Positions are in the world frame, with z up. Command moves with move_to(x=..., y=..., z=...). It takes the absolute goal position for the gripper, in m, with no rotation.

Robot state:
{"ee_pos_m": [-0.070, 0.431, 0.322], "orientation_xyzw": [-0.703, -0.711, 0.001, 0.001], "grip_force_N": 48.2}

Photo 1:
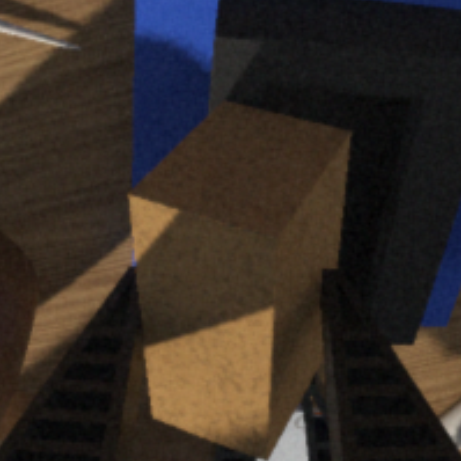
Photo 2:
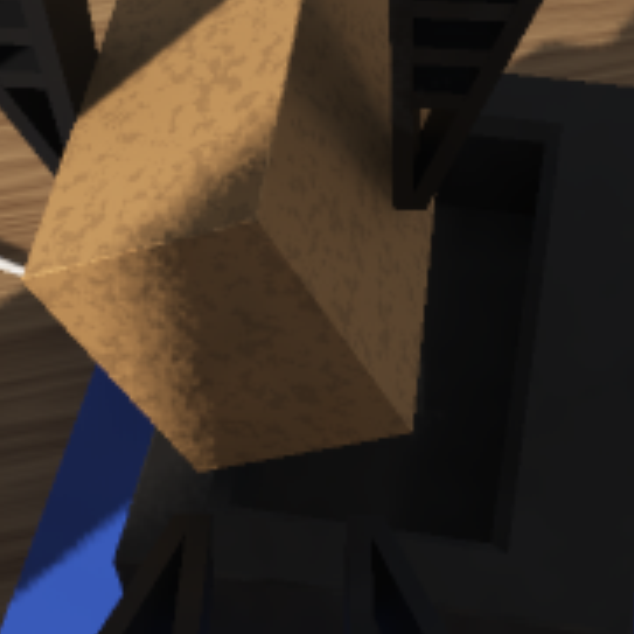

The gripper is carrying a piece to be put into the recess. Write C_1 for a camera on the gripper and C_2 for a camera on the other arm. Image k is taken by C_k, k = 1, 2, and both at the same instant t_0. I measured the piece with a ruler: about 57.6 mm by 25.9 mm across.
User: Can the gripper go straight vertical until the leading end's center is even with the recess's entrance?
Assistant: move_to(x=-0.070, y=0.431, z=0.316)
